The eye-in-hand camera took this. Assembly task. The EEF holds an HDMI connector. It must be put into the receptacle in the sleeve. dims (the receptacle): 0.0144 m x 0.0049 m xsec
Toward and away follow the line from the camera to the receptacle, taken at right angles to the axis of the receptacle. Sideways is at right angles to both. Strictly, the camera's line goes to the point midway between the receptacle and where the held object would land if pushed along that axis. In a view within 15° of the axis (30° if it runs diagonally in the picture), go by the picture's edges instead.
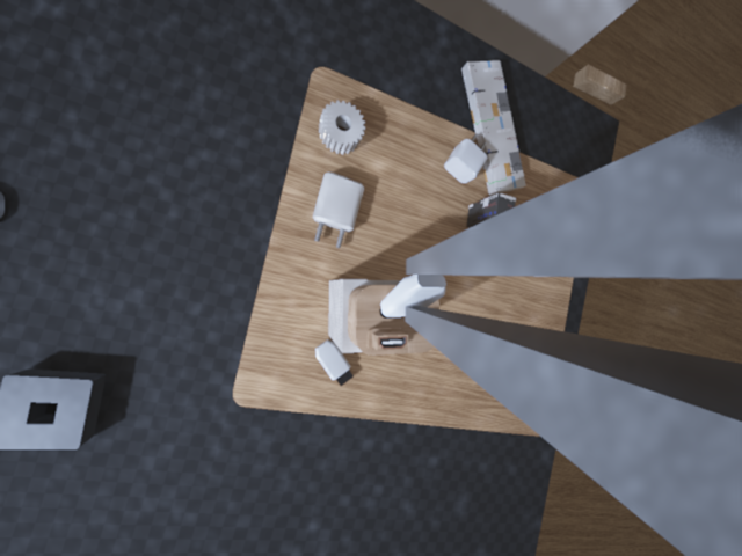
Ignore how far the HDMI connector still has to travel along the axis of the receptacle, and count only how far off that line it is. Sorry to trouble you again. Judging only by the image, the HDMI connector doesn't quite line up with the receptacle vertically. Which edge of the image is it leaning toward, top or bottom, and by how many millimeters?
Top, 14 mm

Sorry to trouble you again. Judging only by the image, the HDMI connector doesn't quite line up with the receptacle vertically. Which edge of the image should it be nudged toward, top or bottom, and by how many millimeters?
Bottom, 14 mm

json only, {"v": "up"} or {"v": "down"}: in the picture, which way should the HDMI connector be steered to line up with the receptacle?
{"v": "down"}

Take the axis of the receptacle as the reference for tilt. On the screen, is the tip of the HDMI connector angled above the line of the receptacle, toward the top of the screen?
No

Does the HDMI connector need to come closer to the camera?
No.
